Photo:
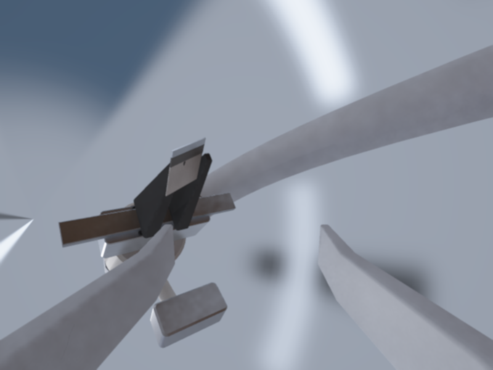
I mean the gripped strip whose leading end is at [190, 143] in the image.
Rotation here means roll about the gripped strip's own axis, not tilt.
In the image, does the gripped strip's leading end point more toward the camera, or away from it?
toward
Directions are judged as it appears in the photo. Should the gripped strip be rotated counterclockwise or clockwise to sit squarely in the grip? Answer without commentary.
clockwise
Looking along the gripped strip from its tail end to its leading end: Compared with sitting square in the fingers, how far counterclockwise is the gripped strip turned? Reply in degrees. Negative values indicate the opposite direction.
-26
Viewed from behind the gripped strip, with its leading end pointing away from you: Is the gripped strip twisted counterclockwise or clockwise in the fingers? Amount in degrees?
26° clockwise
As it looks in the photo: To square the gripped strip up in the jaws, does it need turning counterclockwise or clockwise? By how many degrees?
26° clockwise
